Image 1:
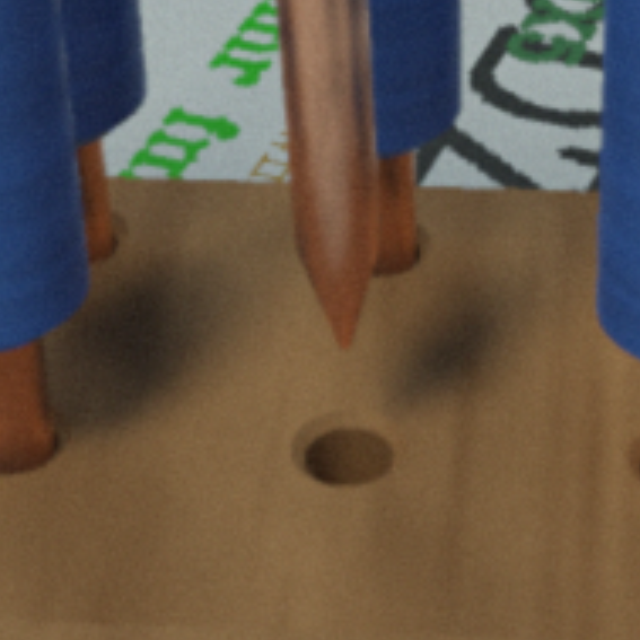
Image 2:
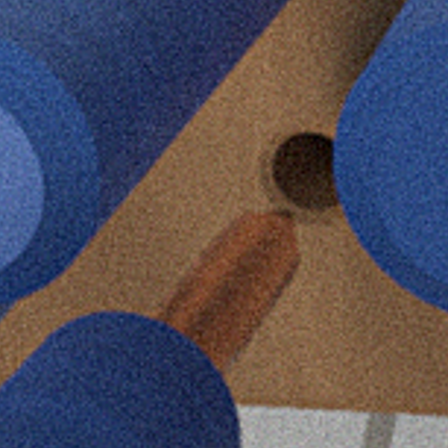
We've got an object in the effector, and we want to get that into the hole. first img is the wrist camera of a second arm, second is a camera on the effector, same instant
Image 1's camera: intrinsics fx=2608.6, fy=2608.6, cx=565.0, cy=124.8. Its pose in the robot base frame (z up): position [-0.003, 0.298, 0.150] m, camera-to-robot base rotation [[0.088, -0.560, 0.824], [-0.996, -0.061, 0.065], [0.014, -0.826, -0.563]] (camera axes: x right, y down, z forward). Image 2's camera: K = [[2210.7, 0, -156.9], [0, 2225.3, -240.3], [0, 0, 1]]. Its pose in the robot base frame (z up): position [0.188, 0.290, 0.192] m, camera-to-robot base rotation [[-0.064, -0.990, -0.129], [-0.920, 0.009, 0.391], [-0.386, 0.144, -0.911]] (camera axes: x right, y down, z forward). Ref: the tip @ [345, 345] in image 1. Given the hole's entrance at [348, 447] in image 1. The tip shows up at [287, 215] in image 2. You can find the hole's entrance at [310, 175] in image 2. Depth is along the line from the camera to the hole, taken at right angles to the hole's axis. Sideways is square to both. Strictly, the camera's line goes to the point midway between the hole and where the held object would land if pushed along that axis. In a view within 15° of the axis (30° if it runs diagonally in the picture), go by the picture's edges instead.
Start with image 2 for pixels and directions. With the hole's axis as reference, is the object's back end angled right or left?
Left
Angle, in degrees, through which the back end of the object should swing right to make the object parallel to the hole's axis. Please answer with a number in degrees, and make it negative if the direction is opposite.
+2
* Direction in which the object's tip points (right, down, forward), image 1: [0.01, 0.84, 0.54]
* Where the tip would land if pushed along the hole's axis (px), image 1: [349, 447]
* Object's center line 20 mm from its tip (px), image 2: [215, 309]
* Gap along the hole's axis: 9.1 mm
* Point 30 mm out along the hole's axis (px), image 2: [219, 323]
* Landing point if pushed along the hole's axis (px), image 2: [311, 175]
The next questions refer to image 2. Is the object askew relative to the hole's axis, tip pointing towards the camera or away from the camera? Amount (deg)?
1° away
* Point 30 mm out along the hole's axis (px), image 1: [332, 87]
